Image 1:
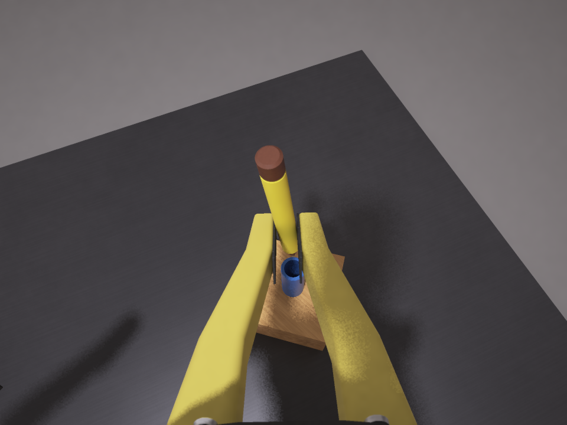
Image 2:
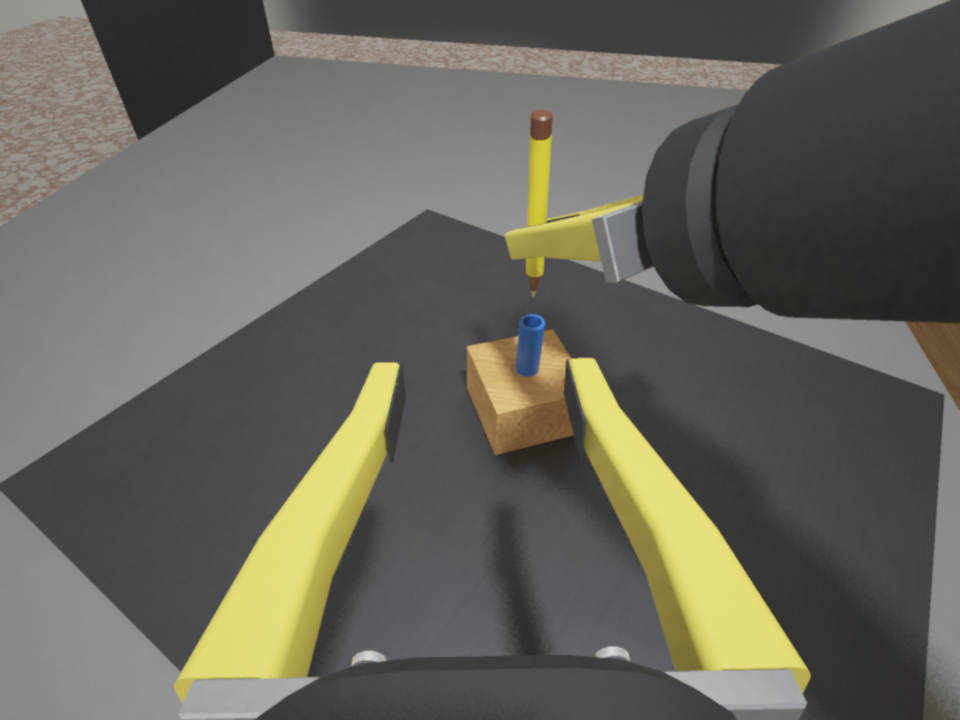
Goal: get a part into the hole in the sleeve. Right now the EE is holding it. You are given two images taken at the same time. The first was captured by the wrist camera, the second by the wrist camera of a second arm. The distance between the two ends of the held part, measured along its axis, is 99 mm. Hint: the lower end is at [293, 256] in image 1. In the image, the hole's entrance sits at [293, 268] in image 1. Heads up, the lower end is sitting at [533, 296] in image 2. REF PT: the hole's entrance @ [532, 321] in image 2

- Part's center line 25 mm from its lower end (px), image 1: [289, 239]
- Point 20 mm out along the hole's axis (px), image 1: [293, 256]
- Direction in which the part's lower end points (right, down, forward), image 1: [0.10, 0.42, 0.90]
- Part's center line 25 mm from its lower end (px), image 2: [535, 258]
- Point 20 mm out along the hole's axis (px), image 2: [535, 293]
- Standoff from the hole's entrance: 17.2 mm
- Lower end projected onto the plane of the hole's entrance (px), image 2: [530, 320]
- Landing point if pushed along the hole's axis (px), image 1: [293, 266]

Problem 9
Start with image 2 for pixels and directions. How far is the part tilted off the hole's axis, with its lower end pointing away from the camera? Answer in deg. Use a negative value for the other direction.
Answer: 5

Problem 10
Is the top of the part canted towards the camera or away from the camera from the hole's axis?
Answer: Towards

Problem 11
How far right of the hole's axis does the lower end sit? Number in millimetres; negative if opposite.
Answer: -0.8

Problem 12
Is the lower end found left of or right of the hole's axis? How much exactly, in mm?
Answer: 0.8 mm left

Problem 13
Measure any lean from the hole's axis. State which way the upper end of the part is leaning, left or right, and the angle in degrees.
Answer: Left, 3 degrees

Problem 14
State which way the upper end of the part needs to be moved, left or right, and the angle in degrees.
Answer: Right, 3 degrees

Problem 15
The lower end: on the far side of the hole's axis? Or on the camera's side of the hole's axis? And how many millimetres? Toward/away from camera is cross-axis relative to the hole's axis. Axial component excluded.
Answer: 0.9 mm to the far side

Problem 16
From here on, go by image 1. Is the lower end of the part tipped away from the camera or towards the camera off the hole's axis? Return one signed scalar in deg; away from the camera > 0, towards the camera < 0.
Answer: 2

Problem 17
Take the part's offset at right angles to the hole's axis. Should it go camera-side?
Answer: Yes.

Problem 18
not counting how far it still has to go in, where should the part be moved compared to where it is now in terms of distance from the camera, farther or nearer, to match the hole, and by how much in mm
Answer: nearer, 1.2 mm
